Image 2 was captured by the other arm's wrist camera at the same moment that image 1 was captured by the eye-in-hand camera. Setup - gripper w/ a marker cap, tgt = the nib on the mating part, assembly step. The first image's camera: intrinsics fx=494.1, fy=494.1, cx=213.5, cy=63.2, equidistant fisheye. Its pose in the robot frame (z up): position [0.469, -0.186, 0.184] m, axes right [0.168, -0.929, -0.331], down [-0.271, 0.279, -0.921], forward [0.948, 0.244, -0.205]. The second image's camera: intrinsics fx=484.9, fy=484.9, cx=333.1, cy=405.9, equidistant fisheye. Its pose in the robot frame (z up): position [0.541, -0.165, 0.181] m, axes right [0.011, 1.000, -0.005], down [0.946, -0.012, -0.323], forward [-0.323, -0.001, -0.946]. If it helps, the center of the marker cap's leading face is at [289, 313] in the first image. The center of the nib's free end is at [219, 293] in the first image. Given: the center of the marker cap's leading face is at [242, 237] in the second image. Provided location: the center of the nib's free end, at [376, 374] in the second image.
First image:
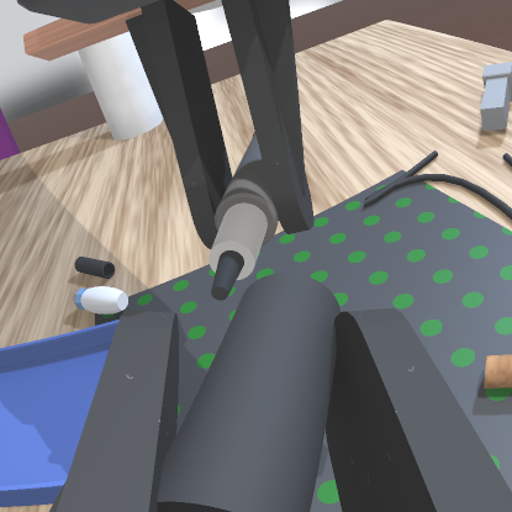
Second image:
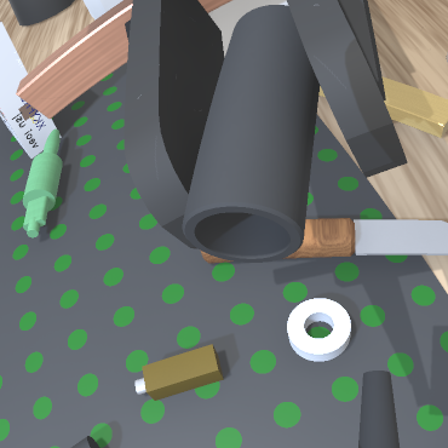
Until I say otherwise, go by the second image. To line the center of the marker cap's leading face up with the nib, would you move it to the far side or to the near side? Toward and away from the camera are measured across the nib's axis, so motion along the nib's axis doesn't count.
Far side

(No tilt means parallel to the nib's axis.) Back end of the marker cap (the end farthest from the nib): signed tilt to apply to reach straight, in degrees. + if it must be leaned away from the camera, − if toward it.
2°

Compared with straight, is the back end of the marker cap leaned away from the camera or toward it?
Toward the camera
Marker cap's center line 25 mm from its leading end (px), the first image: [236, 484]
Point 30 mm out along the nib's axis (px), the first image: [158, 446]
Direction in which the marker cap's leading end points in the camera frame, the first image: [0.28, -0.13, 0.95]
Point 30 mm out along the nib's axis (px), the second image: [364, 131]
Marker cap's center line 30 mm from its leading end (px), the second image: [277, 44]
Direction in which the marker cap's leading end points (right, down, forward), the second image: [-0.06, 0.99, -0.16]
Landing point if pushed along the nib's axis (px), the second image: [234, 366]
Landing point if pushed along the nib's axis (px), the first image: [297, 259]

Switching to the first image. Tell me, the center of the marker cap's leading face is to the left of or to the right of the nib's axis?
Right

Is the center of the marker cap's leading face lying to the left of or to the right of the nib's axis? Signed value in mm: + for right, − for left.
9.6

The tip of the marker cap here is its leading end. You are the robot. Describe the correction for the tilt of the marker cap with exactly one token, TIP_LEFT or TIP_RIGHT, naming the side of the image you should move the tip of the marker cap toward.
TIP_LEFT

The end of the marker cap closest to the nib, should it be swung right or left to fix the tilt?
It should be swung left.
